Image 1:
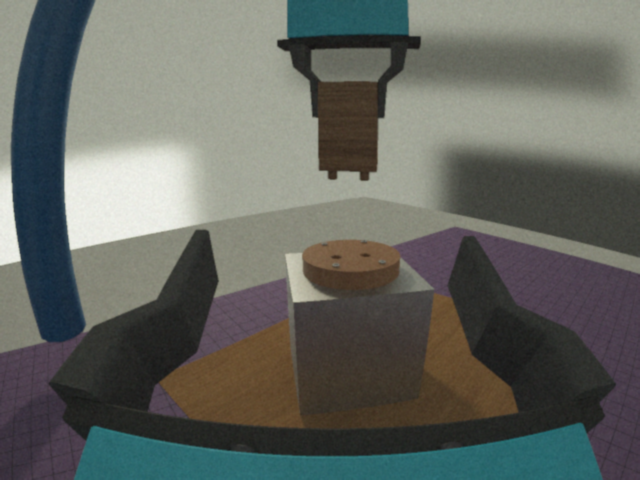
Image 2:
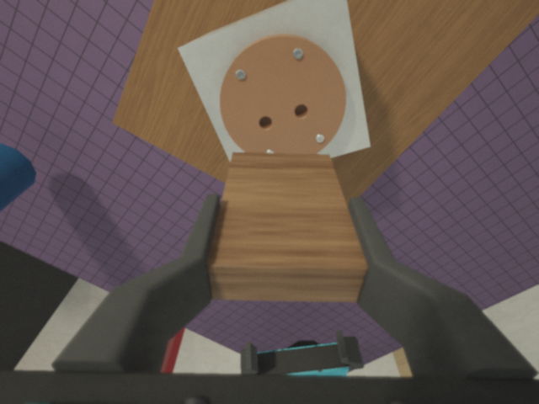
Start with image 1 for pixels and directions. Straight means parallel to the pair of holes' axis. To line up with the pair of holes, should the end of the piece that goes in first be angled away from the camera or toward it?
toward
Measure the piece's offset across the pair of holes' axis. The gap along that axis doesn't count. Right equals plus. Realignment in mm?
2.5 mm
